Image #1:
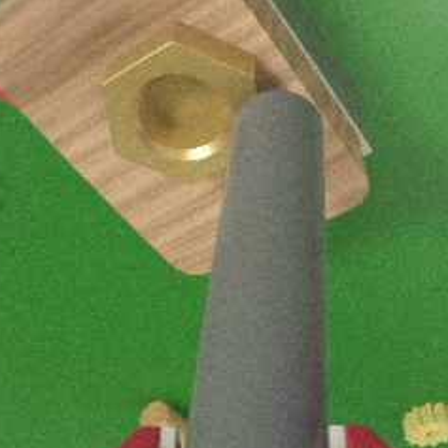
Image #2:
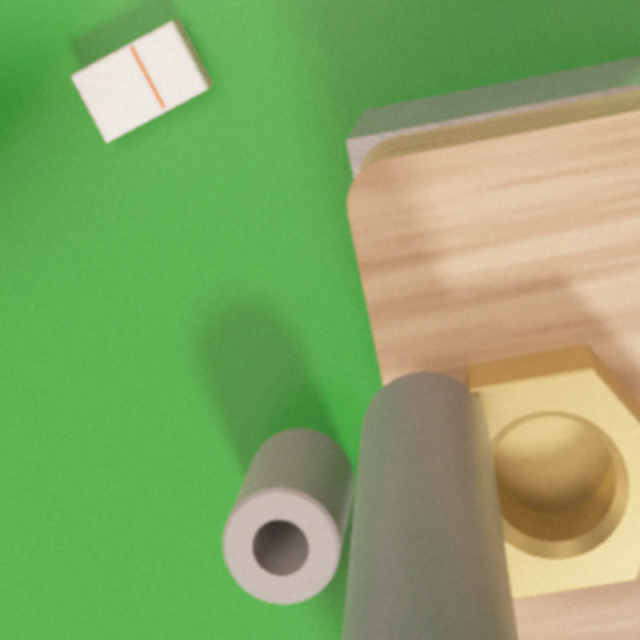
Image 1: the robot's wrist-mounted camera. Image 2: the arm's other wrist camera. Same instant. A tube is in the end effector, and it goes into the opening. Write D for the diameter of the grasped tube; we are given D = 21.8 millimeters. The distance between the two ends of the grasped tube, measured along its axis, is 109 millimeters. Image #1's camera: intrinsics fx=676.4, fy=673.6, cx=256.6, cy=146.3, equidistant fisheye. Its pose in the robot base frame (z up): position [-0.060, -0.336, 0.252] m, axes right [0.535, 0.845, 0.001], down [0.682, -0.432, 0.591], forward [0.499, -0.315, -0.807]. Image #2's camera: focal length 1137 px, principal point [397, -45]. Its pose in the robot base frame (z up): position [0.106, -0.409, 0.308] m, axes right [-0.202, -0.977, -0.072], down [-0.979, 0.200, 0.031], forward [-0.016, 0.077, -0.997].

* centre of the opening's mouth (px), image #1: [181, 118]
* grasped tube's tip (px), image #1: [278, 128]
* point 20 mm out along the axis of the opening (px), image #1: [173, 168]
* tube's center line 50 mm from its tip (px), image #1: [268, 279]
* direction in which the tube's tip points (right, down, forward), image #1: [0.06, -0.59, 0.80]
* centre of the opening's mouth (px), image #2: [553, 485]
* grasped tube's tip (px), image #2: [425, 433]
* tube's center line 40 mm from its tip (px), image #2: [428, 571]
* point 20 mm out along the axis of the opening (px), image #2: [561, 549]
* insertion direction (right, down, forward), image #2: [0.07, -0.03, 1.00]
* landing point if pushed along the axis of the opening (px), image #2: [425, 426]
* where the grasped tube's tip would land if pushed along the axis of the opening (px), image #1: [278, 122]

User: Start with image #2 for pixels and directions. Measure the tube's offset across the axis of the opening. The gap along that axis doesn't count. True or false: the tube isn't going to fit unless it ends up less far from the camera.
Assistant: False

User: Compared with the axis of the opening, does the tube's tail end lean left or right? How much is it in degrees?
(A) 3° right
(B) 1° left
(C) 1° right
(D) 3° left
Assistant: A

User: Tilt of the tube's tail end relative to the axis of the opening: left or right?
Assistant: right

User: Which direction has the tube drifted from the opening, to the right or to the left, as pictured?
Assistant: It has drifted to the left.

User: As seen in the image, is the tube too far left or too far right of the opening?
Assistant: Too far left

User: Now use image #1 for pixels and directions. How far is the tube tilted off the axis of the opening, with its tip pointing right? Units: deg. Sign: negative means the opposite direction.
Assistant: 4

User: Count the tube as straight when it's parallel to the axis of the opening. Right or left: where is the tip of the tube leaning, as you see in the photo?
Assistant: right
